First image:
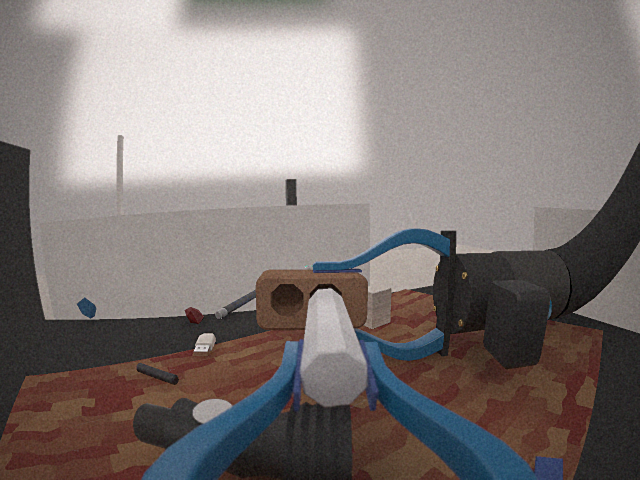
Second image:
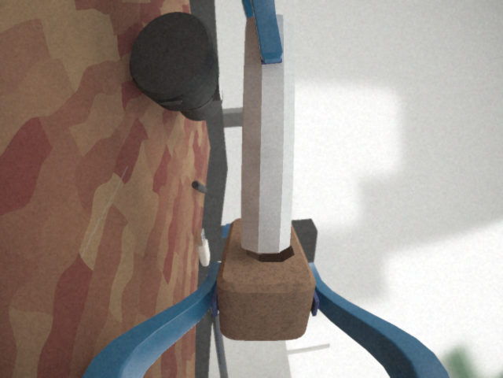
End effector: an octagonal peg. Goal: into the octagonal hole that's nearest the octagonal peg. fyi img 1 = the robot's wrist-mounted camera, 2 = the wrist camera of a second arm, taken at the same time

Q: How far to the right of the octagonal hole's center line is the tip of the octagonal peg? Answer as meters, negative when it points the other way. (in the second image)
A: -0.0026
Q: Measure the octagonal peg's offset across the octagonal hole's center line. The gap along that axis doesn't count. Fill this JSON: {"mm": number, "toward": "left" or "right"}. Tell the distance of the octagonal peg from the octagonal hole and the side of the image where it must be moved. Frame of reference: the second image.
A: {"mm": 2.6, "toward": "right"}
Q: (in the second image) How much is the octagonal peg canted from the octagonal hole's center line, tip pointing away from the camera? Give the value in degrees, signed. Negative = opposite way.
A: -4.6
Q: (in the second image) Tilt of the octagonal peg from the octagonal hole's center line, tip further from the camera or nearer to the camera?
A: nearer
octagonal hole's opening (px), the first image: (325, 299)
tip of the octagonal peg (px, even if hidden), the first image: (325, 304)
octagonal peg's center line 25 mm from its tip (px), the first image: (327, 315)
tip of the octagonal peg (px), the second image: (264, 244)
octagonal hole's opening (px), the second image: (270, 250)
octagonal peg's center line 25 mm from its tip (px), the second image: (266, 189)
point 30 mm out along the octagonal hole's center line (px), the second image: (273, 184)
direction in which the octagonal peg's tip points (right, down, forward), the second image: [-0.02, 0.99, 0.14]
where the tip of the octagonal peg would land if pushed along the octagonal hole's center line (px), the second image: (264, 250)
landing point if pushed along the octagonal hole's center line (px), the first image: (325, 303)
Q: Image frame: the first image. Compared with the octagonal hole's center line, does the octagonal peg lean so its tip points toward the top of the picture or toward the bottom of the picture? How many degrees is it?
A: 0.0°
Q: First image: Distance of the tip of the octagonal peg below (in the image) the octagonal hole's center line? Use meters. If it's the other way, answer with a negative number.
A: 0.0026
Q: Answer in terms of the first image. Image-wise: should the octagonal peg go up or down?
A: Up
